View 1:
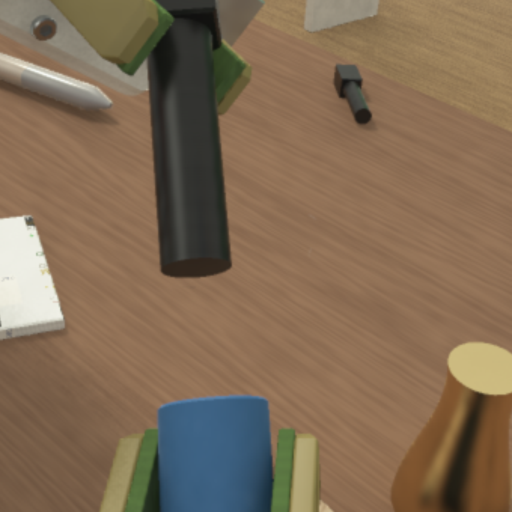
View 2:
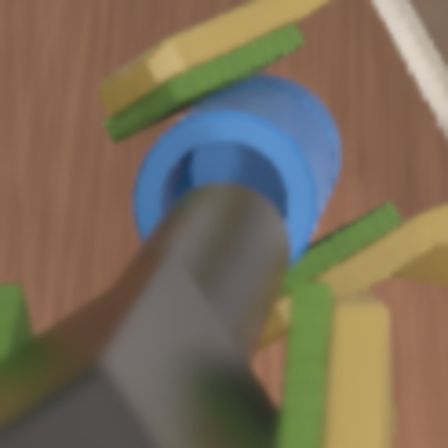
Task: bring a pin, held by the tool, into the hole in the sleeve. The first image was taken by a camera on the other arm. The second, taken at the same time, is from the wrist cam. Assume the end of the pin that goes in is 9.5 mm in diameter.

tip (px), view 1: x=196, y=268
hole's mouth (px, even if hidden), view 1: x=213, y=403
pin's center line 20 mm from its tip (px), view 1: x=185, y=132
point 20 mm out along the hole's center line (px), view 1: x=206, y=256
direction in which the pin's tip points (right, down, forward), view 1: [0.13, 0.95, -0.29]
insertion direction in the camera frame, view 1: [0.10, 0.95, -0.28]
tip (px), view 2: x=221, y=250
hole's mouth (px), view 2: x=224, y=203
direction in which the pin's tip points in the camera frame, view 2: [0.01, -0.01, 1.00]
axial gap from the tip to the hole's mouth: 17.9 mm
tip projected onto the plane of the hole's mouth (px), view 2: x=251, y=205
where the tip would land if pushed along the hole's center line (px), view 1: x=202, y=402

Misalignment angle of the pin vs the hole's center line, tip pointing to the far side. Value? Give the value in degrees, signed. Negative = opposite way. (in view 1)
-1

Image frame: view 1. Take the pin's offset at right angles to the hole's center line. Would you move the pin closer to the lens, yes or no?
No

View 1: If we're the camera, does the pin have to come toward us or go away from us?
away from us

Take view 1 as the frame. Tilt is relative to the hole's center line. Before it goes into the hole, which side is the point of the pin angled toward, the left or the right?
It's angled toward the right.

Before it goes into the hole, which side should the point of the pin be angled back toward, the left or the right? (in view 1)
It should be angled back toward the left.
